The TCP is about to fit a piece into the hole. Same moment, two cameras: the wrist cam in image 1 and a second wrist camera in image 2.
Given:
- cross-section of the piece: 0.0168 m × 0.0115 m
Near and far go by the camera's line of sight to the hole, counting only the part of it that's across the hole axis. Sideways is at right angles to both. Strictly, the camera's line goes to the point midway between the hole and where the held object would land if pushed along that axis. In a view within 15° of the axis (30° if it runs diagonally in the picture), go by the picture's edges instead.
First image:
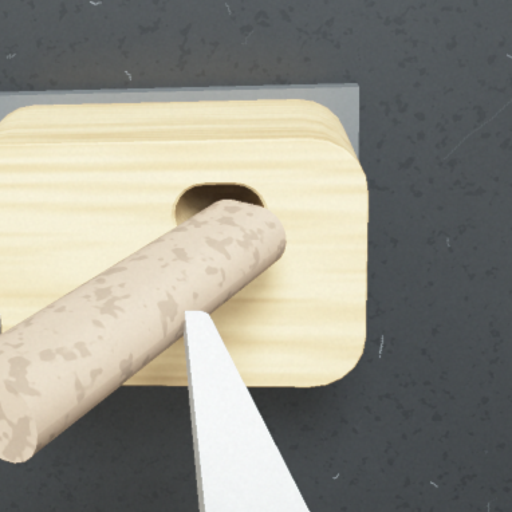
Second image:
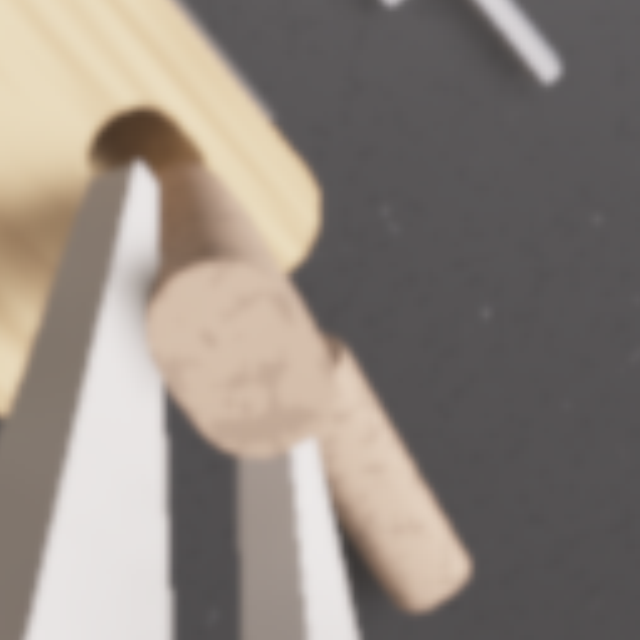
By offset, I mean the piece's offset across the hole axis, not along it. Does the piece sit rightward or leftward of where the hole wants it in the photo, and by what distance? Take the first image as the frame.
Rightward, 5 mm
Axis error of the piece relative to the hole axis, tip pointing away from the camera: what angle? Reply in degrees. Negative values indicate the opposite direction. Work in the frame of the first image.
-1.3
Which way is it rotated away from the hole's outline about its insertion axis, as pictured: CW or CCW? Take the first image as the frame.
CW
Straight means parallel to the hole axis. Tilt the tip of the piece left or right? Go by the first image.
Left
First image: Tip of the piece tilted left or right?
Right
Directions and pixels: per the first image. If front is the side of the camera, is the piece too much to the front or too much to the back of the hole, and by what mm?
Too much to the front, 1 mm.
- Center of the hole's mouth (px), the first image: [219, 215]
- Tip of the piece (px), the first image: [244, 232]
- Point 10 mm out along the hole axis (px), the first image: [219, 234]
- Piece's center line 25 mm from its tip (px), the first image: [172, 282]
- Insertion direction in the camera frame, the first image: [0.10, -0.26, 0.96]
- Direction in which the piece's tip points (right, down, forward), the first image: [0.56, -0.25, 0.79]
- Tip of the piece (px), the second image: [200, 227]
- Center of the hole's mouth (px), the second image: [146, 166]
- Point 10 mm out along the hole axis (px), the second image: [173, 204]
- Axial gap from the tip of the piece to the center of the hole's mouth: 11 mm
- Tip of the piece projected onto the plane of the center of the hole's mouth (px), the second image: [170, 186]
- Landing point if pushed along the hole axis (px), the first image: [244, 212]
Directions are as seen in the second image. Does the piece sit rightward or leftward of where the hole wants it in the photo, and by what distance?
Rightward, 1 mm
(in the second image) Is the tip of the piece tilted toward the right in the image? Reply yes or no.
yes
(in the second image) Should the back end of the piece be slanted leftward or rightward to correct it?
It should be slanted rightward.
